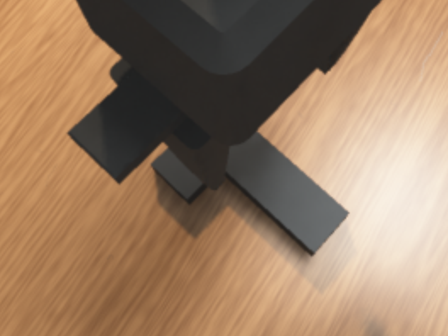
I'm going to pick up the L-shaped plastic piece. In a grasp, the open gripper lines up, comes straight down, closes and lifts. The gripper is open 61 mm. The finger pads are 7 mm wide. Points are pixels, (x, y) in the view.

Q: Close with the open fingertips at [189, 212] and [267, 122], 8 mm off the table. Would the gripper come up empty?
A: No.
